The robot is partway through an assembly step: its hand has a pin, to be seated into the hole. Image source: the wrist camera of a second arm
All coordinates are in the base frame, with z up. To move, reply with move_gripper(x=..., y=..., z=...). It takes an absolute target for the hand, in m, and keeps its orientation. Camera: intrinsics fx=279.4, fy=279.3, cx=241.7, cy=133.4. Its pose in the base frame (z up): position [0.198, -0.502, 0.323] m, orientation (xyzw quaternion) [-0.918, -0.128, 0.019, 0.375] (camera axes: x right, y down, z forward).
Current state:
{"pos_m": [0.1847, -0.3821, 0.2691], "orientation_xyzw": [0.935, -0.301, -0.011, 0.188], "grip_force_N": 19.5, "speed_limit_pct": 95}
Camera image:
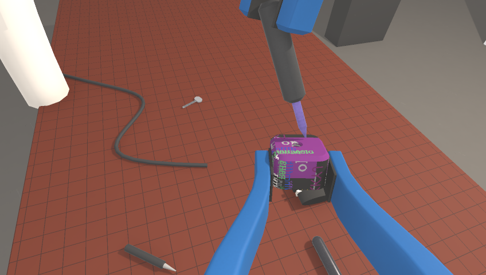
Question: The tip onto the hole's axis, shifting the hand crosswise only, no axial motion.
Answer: move_gripper(x=0.1806, y=-0.3884, z=0.2707)
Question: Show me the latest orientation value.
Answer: [0.935, -0.301, -0.011, 0.188]
